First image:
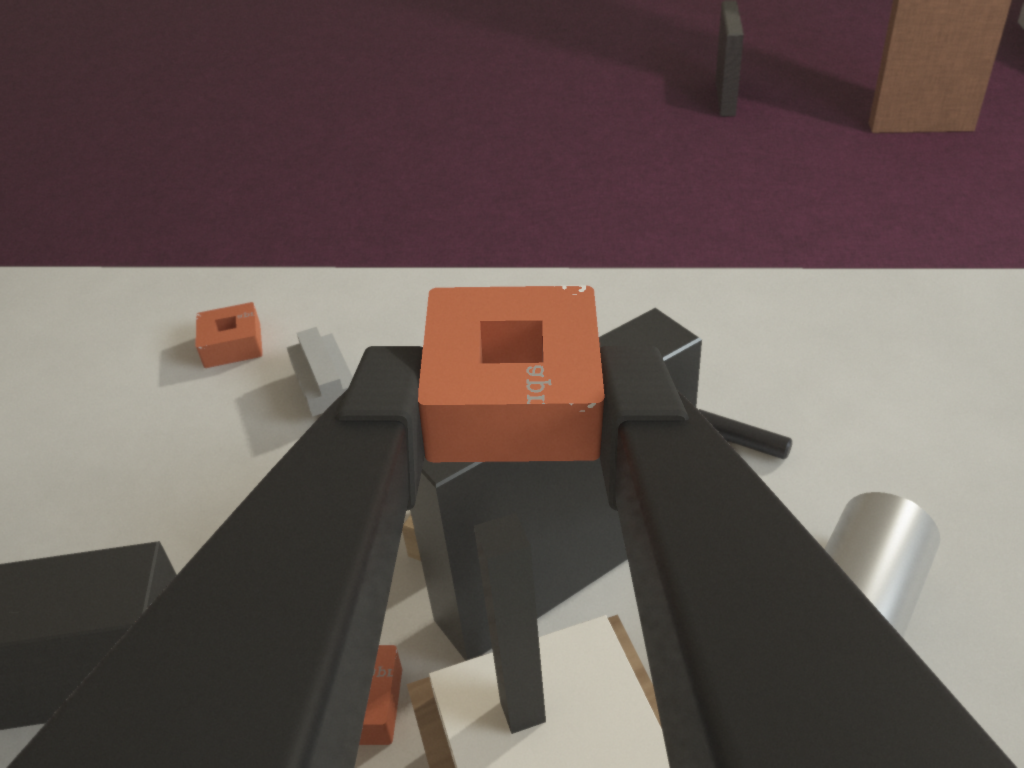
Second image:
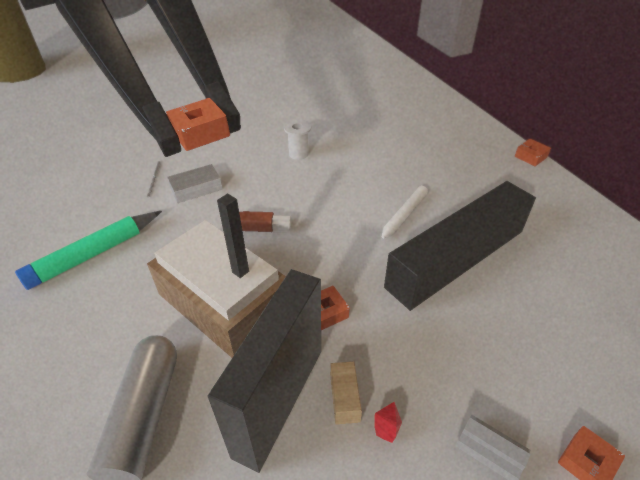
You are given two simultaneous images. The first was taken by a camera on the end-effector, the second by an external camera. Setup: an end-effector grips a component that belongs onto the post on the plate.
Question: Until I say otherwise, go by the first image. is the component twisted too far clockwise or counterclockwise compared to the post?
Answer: clockwise
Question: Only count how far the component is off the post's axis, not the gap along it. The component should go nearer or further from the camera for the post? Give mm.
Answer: Further, 8.1 mm.
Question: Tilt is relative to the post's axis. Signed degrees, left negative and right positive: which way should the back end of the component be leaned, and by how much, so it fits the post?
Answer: -3°
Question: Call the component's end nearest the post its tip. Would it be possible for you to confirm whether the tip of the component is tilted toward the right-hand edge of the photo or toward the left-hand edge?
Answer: It is tilted toward the left-hand edge.
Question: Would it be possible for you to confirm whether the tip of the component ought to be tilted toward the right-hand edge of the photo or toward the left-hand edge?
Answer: It ought to be tilted toward the right-hand edge.
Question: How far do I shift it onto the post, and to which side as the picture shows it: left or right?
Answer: 4.0 mm to the left
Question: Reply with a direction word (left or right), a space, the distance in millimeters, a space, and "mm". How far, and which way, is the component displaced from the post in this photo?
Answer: right 4.0 mm
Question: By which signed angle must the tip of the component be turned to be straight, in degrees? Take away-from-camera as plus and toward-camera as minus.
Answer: -3°
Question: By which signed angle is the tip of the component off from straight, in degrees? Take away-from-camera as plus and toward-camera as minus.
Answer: +3°
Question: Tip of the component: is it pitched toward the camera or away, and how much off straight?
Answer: Away, 3°
